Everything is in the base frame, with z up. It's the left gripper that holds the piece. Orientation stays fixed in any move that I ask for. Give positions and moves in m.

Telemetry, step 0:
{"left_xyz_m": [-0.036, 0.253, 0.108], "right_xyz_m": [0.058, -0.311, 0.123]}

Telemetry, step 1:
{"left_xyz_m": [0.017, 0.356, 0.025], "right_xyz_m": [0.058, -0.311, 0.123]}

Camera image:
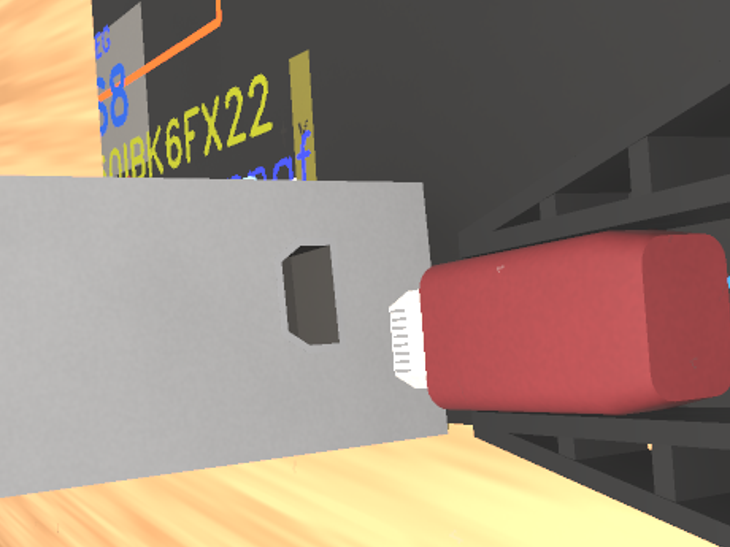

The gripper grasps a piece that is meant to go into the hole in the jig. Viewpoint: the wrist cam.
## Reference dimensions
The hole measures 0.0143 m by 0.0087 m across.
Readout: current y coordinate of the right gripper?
-0.311
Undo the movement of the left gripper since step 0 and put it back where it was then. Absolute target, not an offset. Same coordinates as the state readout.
[-0.036, 0.253, 0.108]
